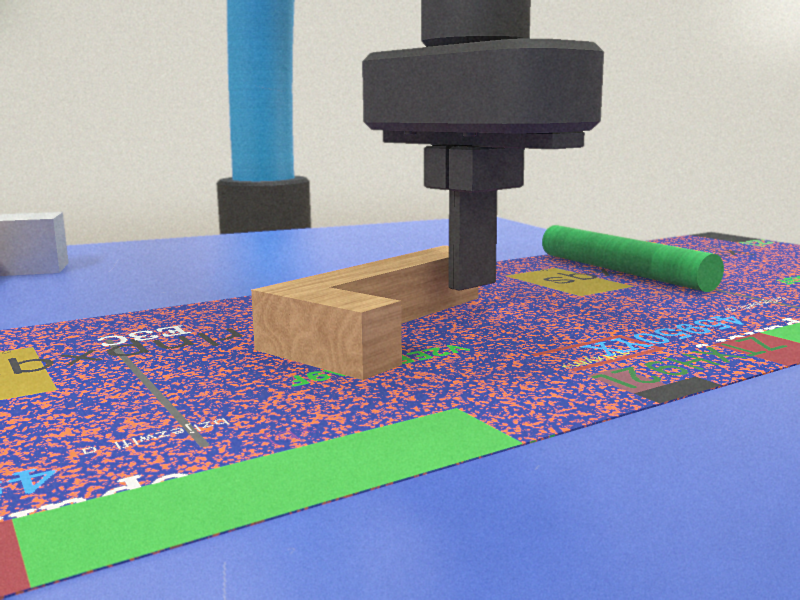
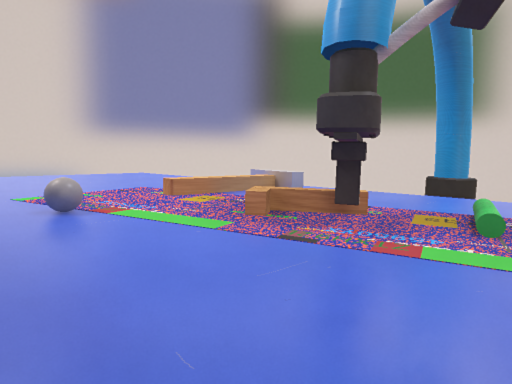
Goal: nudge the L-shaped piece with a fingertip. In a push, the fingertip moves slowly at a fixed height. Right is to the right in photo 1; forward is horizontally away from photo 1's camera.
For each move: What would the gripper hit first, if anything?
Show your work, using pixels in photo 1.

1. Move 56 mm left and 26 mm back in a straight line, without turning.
Path of the gripper's tip: [472, 286] to [336, 301]
Height above the table: 11 mm to 11 mm
After 15 mm, a finger hits the L-shaped piece at [417, 265].
Answer: The L-shaped piece
